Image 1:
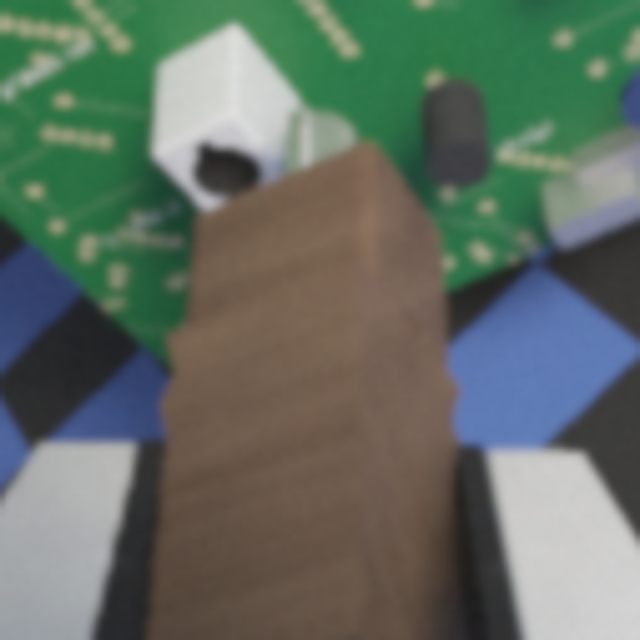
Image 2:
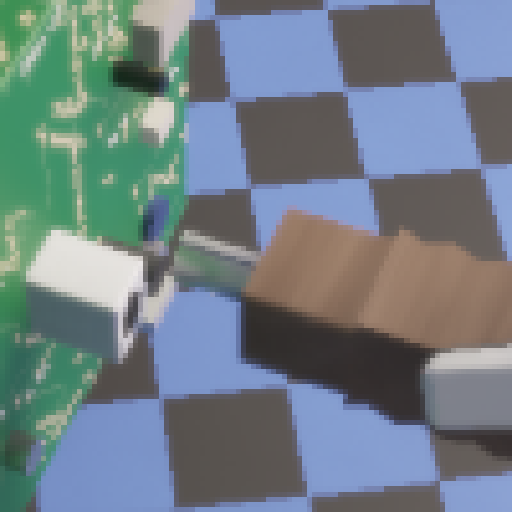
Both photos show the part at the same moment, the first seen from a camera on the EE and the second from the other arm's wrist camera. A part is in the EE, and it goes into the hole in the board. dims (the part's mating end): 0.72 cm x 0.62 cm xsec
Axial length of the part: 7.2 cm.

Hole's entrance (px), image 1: [227, 173]
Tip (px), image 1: [320, 140]
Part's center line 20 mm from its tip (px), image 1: [317, 307]
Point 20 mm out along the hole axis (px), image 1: [223, 340]
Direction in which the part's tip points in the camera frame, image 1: [0.00, -0.74, 0.67]
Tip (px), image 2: [181, 257]
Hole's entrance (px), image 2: [131, 313]
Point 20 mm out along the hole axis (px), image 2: [281, 364]
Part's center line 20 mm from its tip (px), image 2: [328, 304]
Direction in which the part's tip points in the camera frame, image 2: [-0.92, -0.34, 0.18]
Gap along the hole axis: 2.5 mm
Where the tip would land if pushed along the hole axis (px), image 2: [163, 251]
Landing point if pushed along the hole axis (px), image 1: [319, 121]
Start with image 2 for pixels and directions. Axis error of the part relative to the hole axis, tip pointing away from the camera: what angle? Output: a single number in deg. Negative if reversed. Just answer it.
2
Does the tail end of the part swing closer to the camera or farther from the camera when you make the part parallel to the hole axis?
Farther
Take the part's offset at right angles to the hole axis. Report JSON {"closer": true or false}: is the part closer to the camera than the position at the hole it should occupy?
{"closer": false}
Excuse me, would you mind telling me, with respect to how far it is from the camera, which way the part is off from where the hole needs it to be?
Too far from the camera
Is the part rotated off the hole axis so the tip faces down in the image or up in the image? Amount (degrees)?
1 deg down
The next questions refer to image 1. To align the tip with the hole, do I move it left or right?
Left
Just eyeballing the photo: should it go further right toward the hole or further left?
It should go further left.
